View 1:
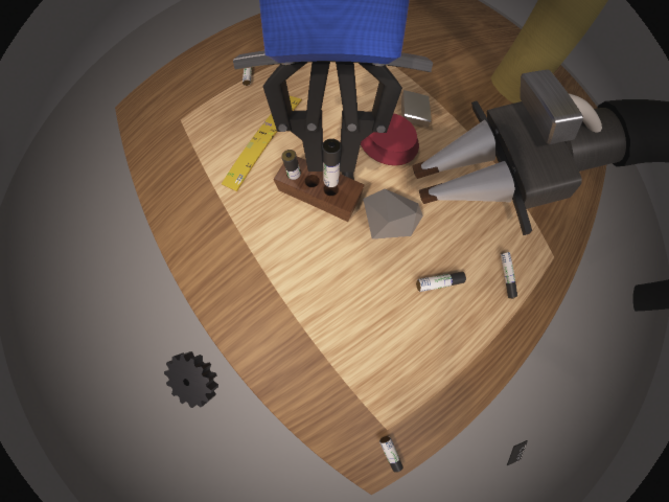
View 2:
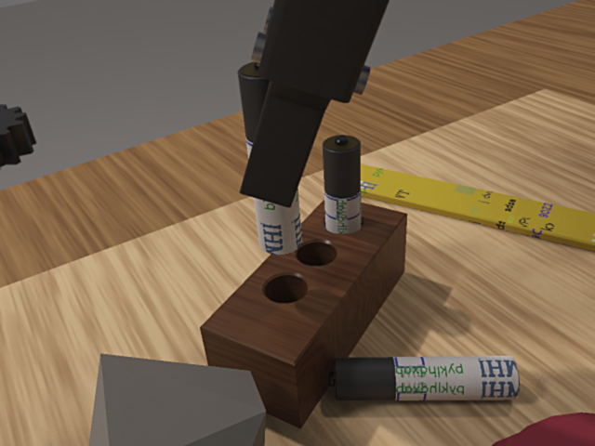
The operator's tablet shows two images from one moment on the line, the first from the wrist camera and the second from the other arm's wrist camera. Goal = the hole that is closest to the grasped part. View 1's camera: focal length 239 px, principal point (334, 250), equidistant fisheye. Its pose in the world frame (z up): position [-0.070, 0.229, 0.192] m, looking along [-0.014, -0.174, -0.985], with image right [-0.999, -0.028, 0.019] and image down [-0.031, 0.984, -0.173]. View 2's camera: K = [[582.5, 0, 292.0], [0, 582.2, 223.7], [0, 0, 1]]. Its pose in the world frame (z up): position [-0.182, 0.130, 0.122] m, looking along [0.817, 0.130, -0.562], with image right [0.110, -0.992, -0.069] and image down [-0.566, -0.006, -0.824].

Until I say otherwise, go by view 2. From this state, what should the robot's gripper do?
It's lined up and straight, so slide it straight in.
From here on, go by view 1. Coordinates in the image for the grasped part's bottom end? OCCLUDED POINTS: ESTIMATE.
(331, 180)
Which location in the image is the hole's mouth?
(331, 188)
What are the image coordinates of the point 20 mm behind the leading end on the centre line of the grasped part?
(331, 166)
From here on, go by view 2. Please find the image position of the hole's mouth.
(286, 287)
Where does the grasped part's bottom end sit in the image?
(280, 242)
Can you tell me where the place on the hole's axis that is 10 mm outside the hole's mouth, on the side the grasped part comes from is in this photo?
(283, 256)
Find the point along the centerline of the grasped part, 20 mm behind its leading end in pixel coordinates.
(273, 171)
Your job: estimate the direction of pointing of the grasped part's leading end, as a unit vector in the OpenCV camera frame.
[0.07, 0.82, 0.56]
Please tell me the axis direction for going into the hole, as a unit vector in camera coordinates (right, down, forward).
[0.07, 0.82, 0.56]
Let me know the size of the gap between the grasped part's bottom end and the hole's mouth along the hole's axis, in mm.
14.1
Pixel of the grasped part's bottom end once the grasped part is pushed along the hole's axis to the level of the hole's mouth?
(285, 286)
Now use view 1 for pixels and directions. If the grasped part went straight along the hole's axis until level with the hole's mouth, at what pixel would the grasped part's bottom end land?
(331, 189)
